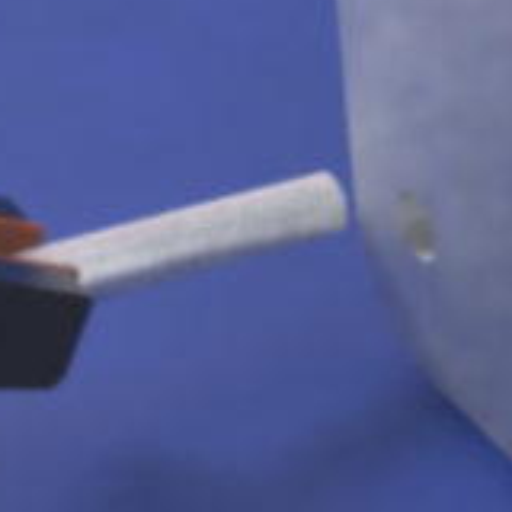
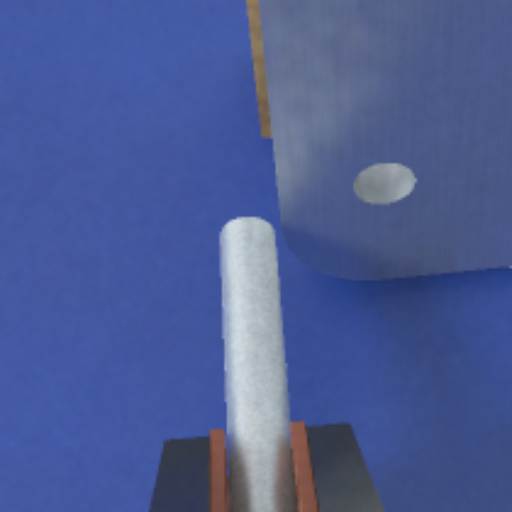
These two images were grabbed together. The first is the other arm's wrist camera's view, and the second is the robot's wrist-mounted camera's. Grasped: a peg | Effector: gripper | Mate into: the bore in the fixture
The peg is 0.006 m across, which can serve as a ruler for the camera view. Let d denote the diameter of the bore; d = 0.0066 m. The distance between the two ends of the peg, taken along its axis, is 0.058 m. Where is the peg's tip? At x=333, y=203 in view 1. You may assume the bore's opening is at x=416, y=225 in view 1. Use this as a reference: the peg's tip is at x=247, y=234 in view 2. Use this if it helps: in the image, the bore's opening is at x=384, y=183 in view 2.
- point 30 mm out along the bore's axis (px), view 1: x=108, y=350
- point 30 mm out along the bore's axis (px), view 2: x=426, y=432
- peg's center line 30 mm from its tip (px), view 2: x=261, y=465
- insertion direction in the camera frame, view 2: [-0.11, -0.74, 0.67]
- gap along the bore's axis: 0 mm
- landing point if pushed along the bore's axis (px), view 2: x=247, y=231
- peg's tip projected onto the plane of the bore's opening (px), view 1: x=337, y=201
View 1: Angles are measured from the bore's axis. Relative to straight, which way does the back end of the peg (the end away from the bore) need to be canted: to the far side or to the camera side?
Far side
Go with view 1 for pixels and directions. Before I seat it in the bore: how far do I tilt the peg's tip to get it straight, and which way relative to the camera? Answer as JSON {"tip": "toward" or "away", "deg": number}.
{"tip": "toward", "deg": 4}
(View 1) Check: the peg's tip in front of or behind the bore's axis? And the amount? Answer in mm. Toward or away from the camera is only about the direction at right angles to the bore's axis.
behind, 15 mm
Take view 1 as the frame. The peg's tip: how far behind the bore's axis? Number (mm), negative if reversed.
15
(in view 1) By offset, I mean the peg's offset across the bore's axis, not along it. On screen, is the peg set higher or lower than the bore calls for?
higher
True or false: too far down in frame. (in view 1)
False
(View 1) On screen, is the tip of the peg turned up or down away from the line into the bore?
down
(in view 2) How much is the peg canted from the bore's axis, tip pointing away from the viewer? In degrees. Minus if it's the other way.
7
